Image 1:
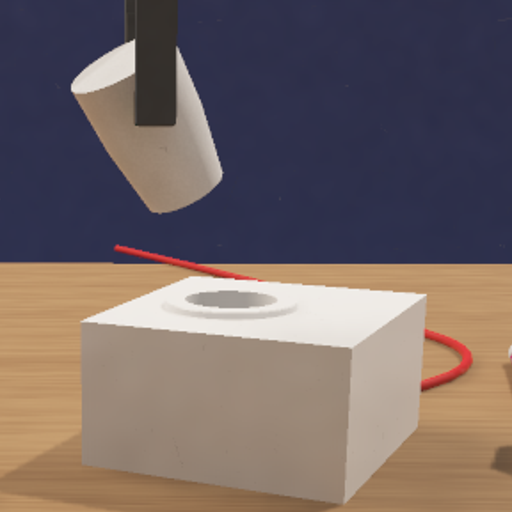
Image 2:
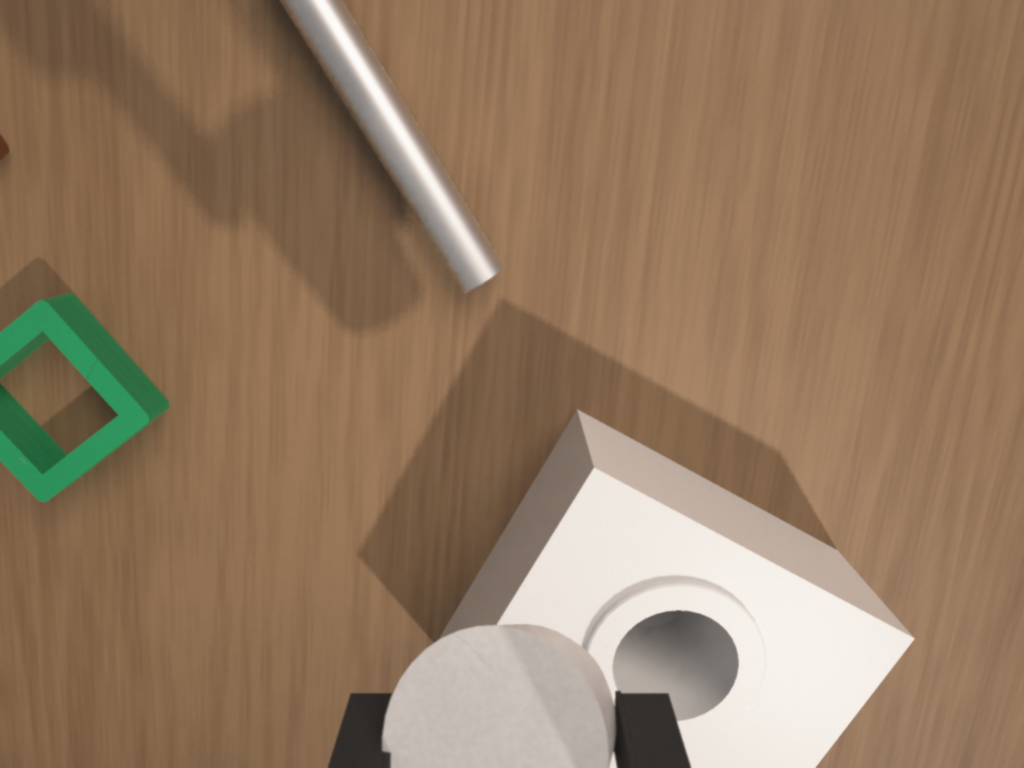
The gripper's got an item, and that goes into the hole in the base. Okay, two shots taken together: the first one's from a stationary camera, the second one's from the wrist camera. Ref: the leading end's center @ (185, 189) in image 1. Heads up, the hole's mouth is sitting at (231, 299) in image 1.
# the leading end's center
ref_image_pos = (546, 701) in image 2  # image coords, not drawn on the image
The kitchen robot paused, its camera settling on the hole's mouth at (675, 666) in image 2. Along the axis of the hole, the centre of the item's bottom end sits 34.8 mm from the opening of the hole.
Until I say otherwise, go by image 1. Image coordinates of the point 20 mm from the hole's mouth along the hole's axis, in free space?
(232, 230)
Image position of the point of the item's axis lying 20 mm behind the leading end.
(151, 123)
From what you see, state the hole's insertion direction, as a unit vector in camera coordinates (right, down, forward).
[0.01, 0.96, 0.28]
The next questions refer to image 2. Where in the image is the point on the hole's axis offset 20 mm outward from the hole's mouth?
(696, 729)
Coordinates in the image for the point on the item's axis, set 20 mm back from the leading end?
(521, 721)
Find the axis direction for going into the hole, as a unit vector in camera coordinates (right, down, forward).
[0.00, -0.25, 0.97]
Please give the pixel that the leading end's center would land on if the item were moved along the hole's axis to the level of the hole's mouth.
(538, 594)
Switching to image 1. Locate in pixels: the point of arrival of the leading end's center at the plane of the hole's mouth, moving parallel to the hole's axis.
(183, 320)
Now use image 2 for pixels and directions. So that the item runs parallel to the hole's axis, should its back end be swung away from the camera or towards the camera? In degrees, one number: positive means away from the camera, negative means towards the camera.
29.9
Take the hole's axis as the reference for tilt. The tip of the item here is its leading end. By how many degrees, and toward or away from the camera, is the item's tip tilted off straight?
29.9 degrees, away from the camera.
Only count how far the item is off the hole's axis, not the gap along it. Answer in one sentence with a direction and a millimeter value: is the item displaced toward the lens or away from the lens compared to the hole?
It is displaced 22.9 mm toward the lens.
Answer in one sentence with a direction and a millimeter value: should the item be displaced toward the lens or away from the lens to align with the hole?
It should be displaced 22.9 mm away from the lens.
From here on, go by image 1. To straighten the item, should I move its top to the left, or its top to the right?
Top to the right
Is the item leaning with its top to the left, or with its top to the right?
Top to the left
